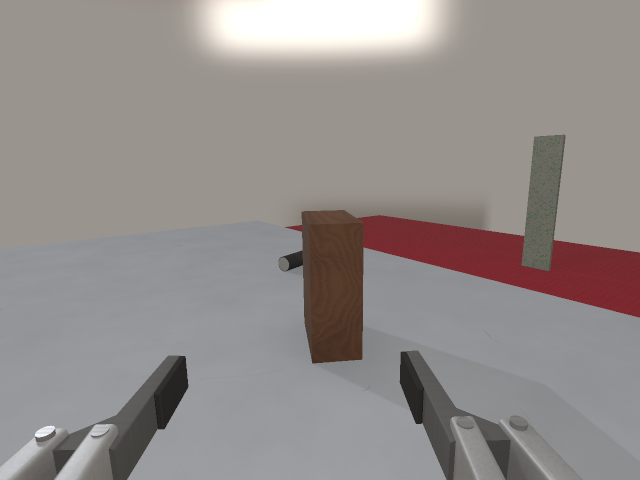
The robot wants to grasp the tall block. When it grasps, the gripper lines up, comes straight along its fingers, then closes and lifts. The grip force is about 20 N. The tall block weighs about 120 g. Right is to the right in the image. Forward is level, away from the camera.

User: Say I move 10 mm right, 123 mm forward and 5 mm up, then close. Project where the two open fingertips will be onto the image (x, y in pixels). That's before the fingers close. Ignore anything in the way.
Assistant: (260, 272) and (378, 269)

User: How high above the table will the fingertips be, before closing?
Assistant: 51 mm

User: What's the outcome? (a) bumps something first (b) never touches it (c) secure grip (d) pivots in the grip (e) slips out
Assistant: c
